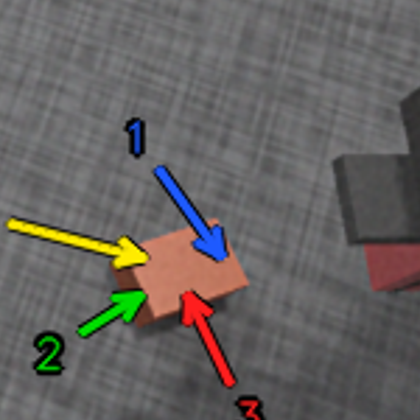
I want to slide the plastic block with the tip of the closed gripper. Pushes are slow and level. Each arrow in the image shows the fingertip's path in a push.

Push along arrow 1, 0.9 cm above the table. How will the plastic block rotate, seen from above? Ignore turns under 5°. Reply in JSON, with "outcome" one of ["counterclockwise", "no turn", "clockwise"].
{"outcome": "clockwise"}
